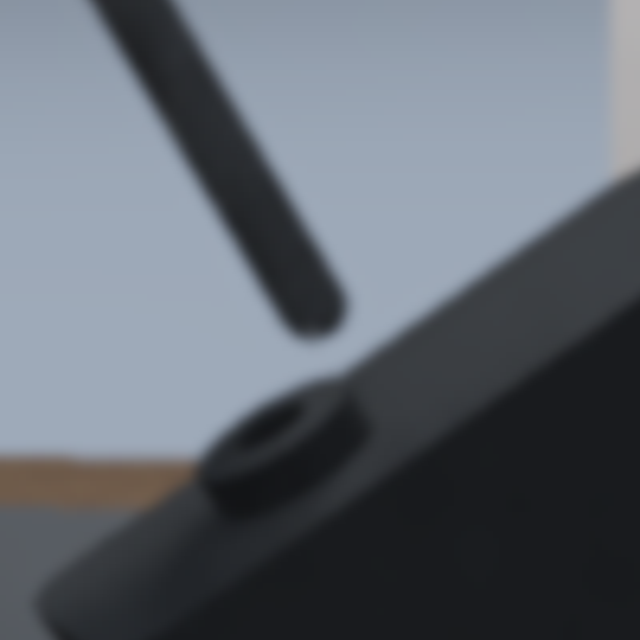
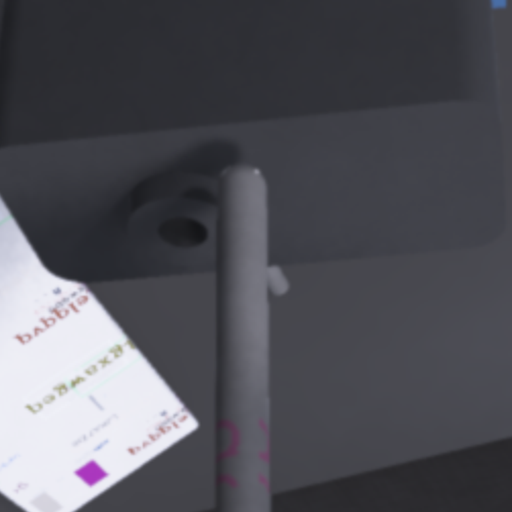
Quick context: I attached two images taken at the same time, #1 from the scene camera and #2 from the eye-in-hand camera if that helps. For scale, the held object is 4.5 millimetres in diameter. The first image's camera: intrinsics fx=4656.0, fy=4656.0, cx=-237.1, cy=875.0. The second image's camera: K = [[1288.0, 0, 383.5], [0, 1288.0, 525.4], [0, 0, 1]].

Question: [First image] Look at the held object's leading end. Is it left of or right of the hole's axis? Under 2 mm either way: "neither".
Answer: right
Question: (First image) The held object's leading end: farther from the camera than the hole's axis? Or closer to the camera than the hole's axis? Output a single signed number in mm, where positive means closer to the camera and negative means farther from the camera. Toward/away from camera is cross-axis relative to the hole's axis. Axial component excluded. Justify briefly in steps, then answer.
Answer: The first image: leading end at [329, 334], hole at [270, 427]
The second image: leading end at [241, 169], hole at [183, 232]
Let g be the gap along the axis, d the offset away from the first image's camera, and s the offset to the right in the first image
s ≈ 6.0 mm
In the first image it looks 2.9 mm out along the axis: 0.96 g + 0.28 d = 2.9
In the second image it looks -6.0 mm out along the axis: 0.81 g - 0.59 d - 0.06 s = -6.0
Solving: g = 0.2 mm, d = 9.8 mm
=> -9.8
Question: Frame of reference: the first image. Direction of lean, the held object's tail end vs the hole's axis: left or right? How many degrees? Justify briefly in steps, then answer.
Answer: Leading end at [329, 334]
20 mm back along its center line: [170, 65]
If it were straight, that would be at [164, 67]
The difference has a component of 6.1 px right
At about 16.58 px/mm, that's 6.1 / 16.58 = 0.4 mm
Its tail end leans asin(0.4 / 20) = 1° that way, so its leading end points left
=> 1° right
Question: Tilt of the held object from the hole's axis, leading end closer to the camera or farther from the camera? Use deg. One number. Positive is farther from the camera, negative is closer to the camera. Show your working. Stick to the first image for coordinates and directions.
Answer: Leading end at [329, 334]
20 mm back along its center line: [170, 65]
If it were straight, that would be at [164, 67]
The difference has a component of 1.7 px closer to the camera
At about 3.44 px/mm, that's 1.7 / 3.44 = 0.5 mm
Its tail end leans asin(0.5 / 20) = 1° that way, so its leading end points farther from the camera
=> 1
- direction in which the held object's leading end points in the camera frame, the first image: [0.53, 0.78, 0.33]
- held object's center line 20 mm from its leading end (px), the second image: [242, 361]
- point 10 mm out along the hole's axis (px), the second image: [179, 319]
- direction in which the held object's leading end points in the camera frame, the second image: [-0.04, -0.93, 0.37]
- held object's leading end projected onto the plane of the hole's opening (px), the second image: [241, 168]
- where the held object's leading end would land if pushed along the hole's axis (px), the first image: [331, 336]
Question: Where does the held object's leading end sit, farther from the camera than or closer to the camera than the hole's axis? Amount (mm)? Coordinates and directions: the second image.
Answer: 10.3 mm closer
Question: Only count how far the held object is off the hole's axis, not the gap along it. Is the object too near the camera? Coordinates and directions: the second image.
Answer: Yes
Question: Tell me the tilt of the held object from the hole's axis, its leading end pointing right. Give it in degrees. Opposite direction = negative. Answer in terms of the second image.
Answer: -1
